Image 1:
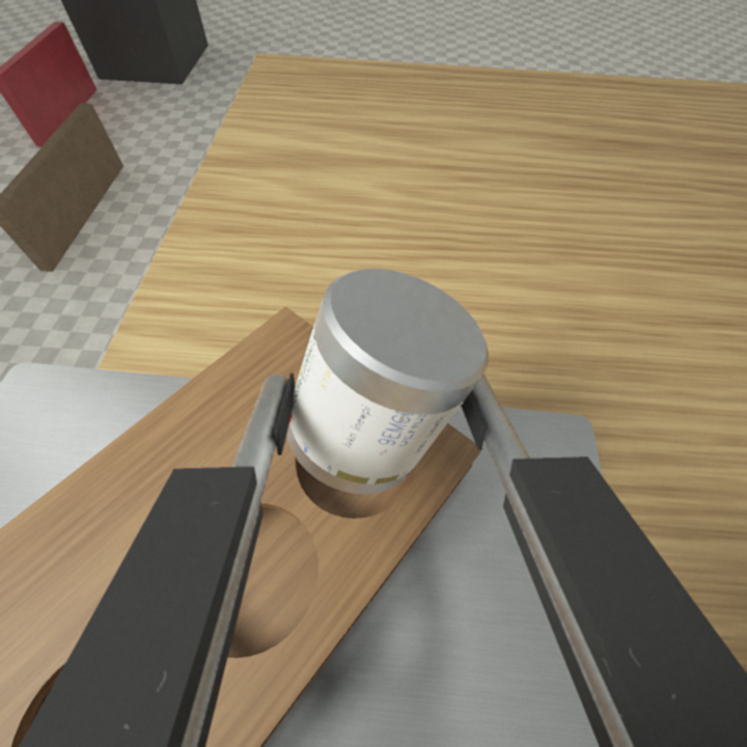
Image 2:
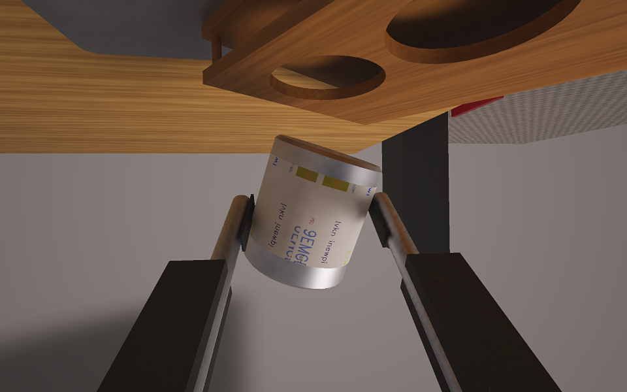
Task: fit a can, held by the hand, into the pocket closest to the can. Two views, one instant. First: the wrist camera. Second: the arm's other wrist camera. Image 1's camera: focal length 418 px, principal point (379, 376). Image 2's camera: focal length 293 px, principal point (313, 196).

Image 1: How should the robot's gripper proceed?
Tilt the can's back end 19° to the left and 11° toward the viewer, pivoting on its leading end. Move the can 4.0 mm away from the viewer. Then push it straight in.
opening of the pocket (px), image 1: (355, 456)
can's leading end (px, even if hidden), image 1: (352, 434)
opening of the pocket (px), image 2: (326, 82)
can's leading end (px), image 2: (329, 150)
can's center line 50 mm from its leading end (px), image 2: (301, 237)
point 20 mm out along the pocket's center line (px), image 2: (327, 119)
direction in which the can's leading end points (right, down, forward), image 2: [0.31, -0.93, -0.19]
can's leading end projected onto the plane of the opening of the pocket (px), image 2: (328, 79)
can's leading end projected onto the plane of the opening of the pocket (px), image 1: (354, 464)
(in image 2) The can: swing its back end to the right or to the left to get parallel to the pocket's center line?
right
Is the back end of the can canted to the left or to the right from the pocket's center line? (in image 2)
left
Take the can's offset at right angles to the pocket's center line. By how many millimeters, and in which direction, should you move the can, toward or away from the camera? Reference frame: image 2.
3.9 mm away from the camera
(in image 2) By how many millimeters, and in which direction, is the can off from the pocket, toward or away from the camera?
3.9 mm toward the camera
